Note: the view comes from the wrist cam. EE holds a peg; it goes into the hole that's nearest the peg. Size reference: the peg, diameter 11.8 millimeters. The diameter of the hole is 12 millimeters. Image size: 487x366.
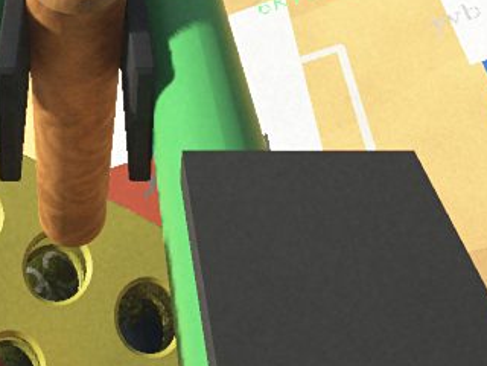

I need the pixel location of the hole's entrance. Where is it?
[57, 265]

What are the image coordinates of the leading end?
[72, 215]

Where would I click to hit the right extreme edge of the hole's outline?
[88, 266]

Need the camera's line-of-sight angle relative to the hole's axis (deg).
10.7°

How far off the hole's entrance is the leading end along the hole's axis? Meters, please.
Unclear from nearly end-on: about 0.0160 to 0.0350 m. A side view would help.

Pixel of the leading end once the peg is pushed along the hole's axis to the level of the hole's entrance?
[62, 240]

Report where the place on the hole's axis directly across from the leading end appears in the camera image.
[66, 242]

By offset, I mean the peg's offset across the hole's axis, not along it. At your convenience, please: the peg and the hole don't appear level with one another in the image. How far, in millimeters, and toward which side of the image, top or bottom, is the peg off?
Toward the top, 4.5 mm

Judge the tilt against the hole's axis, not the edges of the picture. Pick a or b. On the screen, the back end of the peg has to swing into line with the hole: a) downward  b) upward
a

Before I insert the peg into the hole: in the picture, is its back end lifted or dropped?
Lifted

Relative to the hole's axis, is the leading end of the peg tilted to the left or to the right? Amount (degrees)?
Right, 5.0°

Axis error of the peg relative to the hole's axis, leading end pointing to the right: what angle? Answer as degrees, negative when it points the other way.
5.0

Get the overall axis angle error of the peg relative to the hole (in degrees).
9.2°

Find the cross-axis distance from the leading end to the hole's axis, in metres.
0.0046 m
